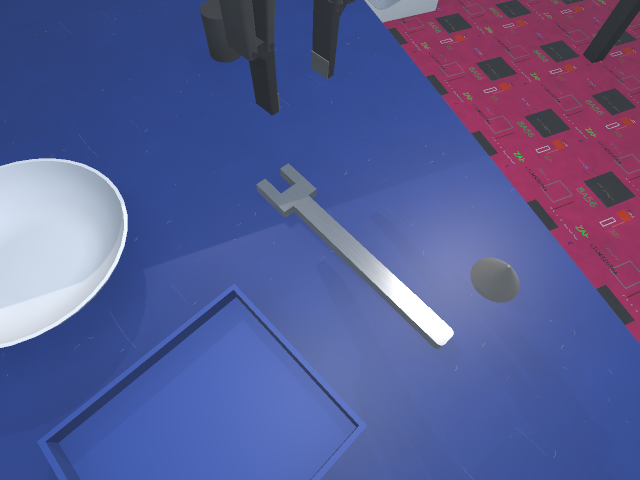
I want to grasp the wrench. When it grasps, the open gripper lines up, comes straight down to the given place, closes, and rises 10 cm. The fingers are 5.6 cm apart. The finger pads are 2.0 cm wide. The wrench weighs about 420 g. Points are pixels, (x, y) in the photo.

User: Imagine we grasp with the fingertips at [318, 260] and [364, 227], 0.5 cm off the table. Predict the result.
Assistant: It's held firmly, and lifts cleanly.
